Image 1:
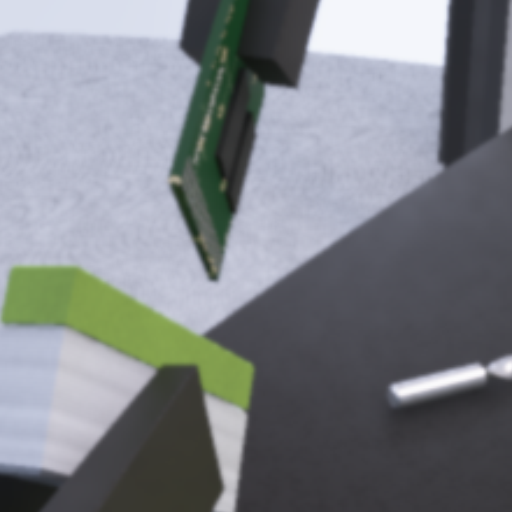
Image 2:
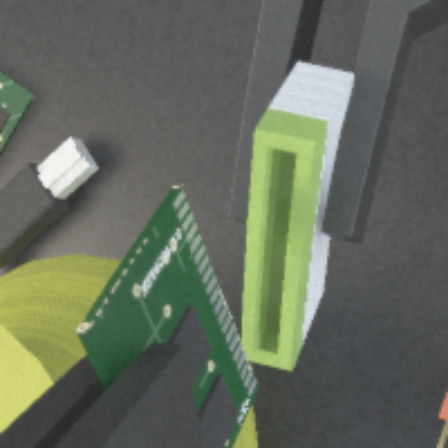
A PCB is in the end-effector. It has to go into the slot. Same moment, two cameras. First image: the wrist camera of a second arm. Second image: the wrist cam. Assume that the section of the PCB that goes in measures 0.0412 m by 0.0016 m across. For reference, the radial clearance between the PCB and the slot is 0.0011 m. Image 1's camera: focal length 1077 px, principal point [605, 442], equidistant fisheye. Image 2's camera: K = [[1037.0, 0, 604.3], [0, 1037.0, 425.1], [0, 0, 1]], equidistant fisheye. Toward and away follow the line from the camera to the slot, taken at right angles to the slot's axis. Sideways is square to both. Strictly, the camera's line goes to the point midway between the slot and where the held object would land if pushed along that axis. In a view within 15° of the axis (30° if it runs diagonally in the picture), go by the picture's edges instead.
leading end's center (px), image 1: [195, 239]

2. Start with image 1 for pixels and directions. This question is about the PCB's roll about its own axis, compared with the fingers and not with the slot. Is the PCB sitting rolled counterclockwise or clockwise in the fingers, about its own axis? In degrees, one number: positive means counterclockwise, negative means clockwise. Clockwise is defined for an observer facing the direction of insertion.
4

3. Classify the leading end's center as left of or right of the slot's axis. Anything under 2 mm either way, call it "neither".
right

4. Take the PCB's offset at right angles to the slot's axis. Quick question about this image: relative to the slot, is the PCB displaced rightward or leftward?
It's displaced rightward.

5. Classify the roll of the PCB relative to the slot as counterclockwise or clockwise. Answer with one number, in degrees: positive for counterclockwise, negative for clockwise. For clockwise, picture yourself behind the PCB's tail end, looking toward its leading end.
20
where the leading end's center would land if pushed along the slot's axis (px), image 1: [180, 320]
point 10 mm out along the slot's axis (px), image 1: [160, 250]
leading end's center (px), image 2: [218, 292]

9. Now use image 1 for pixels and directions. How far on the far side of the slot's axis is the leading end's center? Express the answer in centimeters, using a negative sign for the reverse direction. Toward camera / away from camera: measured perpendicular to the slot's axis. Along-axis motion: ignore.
-0.4

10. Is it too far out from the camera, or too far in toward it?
Too far in toward the camera, 4 mm.
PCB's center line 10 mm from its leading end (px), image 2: [195, 335]
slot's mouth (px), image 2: [273, 261]
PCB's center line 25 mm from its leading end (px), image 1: [239, 75]
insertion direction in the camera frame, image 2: [0.05, -0.72, 0.69]
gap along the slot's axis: 1.1 cm

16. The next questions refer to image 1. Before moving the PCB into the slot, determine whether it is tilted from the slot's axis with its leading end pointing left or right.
left

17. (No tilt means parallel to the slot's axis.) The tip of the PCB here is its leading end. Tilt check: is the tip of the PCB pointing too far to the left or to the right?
left
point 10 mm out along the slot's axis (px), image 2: [255, 300]
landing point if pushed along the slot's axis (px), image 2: [240, 250]
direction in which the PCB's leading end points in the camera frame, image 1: [-0.13, 0.98, -0.17]
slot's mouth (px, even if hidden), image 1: [147, 320]

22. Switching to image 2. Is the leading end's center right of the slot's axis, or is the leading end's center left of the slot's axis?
left
